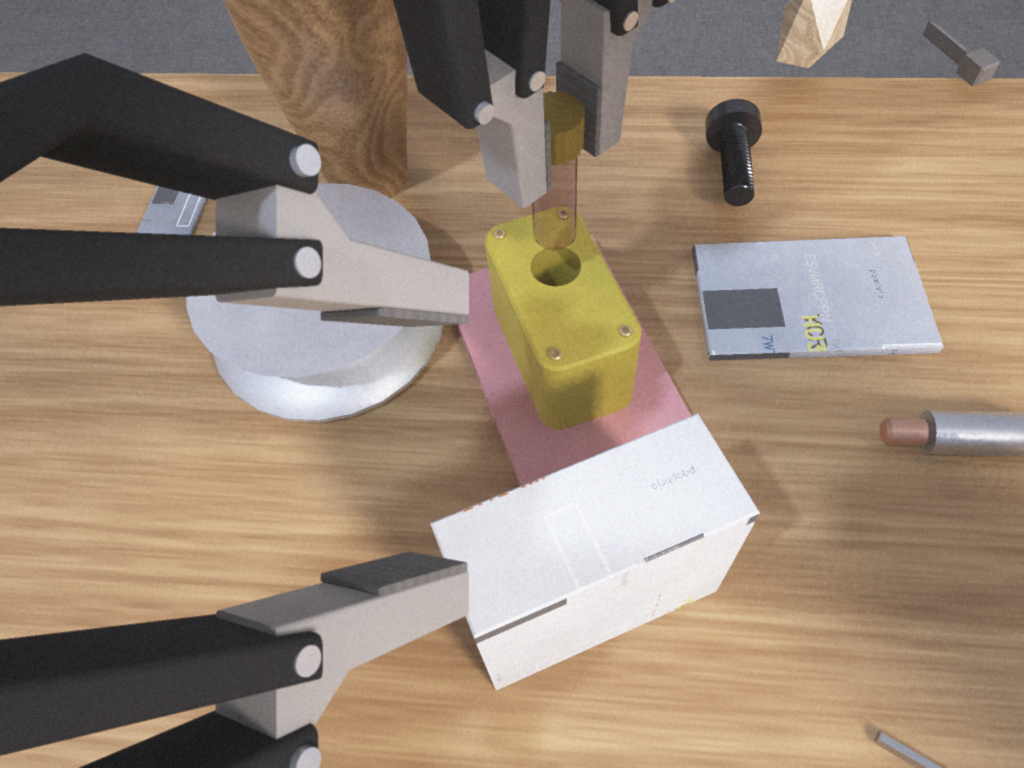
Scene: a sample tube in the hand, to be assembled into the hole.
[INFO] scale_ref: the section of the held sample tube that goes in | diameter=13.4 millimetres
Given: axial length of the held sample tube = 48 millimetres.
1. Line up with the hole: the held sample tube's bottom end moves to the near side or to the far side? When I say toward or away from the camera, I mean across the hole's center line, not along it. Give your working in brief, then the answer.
Leading end at [554, 235], hole at [555, 266]
Gap along the axis ≈ 13.1 mm
Pushed straight in, it lands at [555, 262]
Its miss has a component of 3.6 px to the far side
Scale that way ≈ 2.41 px/mm
Offset = 3.6 / 2.41 = 1.5 mm
So: near side
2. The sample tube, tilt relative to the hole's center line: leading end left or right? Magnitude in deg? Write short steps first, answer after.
Leading end at [554, 235]
30 mm back along its center line: [553, 163]
If it were straight, that would be at [553, 163]
The difference has a component of 0.0 px left
At about 3.59 px/mm, that's 0.0 / 3.59 = 0.0 mm
Its back end leans asin(0.0 / 30) = 0° that way
So: 0°
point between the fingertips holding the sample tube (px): [554, 159]
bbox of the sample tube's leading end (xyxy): [535, 220, 574, 250]
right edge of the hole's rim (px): [581, 265]
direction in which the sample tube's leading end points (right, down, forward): [0.06, 0.52, 0.85]
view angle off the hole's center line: 39°
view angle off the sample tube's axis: 41°
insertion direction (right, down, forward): [0.06, 0.52, 0.85]
